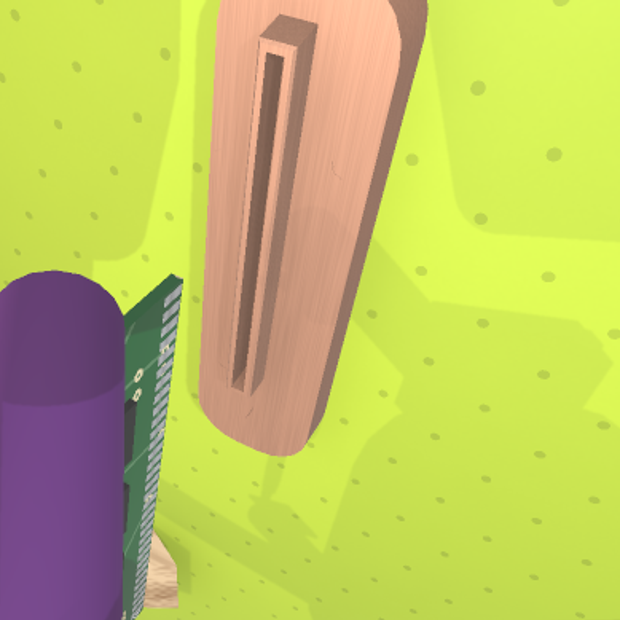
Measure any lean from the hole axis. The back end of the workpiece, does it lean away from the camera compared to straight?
No
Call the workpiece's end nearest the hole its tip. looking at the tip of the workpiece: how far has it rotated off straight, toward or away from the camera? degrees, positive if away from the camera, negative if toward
+10°
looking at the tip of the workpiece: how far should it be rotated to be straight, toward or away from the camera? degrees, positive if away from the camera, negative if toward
-10°
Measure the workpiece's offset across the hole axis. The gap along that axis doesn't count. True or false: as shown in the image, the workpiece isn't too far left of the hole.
True
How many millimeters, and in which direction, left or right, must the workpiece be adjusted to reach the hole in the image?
8.4 mm, left
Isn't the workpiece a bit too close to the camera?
Yes
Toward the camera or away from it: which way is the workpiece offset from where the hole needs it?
Toward
